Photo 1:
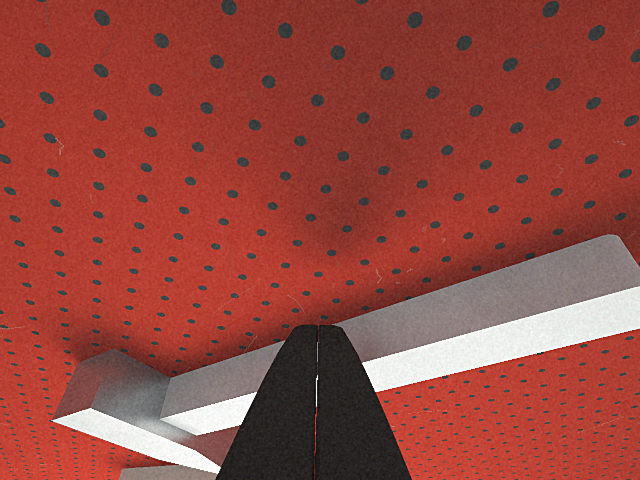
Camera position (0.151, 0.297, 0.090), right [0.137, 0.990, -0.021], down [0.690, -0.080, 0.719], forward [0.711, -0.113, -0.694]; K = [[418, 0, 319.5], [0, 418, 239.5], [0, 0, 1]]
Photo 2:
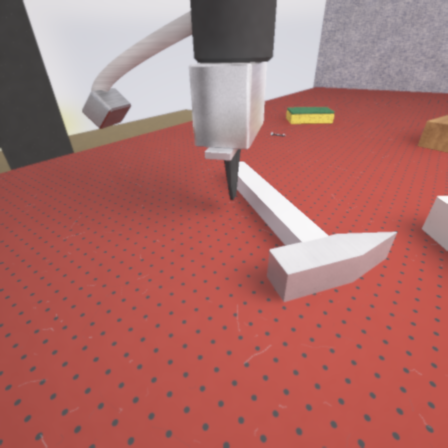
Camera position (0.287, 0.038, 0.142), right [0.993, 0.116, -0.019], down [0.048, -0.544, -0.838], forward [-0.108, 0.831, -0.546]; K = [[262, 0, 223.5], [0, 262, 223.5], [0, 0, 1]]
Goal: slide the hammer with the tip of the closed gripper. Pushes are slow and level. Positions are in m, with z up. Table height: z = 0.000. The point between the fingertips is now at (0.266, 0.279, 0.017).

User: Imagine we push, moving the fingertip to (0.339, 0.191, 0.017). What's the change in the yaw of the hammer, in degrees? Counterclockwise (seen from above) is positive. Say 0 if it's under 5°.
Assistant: 0
